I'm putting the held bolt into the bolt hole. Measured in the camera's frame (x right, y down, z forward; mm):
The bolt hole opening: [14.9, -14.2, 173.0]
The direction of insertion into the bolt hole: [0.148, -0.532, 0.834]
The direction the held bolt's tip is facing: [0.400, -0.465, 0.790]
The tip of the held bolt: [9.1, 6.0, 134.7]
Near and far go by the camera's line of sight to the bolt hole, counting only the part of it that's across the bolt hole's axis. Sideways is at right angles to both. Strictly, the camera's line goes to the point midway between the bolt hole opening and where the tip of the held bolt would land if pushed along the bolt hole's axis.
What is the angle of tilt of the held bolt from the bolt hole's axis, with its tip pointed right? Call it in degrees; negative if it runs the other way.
15
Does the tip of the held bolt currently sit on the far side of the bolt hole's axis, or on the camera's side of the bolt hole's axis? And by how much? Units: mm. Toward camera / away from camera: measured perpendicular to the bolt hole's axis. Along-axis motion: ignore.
4 mm to the camera's side
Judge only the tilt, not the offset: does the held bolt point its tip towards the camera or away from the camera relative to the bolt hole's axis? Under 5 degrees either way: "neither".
neither
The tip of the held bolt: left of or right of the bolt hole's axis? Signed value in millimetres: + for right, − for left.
0
